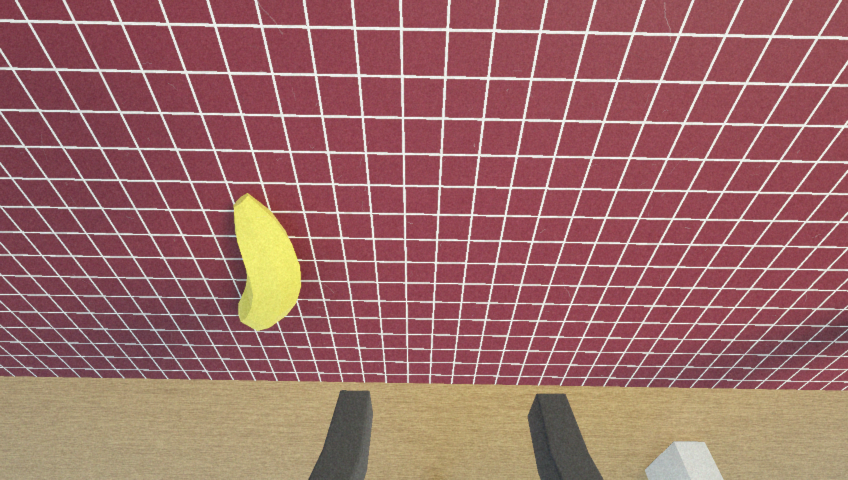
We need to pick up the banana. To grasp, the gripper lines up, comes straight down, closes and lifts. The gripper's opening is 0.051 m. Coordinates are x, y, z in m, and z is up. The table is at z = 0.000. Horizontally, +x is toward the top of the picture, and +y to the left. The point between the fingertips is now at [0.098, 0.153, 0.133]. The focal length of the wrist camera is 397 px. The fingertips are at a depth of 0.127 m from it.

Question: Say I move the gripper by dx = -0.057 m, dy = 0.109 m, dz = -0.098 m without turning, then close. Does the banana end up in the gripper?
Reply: No.

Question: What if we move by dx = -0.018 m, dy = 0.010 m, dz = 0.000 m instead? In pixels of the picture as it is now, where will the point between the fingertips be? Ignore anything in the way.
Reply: [421, 429]

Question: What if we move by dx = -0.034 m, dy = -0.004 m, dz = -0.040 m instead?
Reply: [454, 353]

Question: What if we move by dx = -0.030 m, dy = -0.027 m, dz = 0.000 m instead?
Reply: [522, 443]

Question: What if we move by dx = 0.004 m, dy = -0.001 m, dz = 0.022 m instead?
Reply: [459, 476]

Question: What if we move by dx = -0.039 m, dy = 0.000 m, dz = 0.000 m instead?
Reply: [446, 453]

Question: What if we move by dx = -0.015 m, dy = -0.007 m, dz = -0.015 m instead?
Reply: [465, 384]

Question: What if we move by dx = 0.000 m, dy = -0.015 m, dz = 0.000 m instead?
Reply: [497, 404]
